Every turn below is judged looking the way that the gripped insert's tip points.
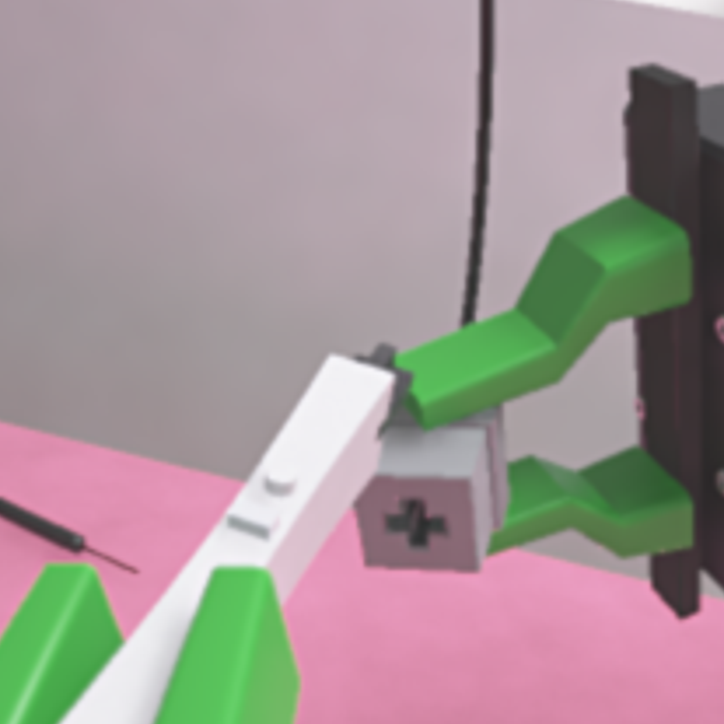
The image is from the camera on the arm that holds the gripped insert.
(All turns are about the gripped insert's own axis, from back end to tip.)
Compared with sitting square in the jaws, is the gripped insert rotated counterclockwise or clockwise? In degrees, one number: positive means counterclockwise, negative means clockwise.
-16
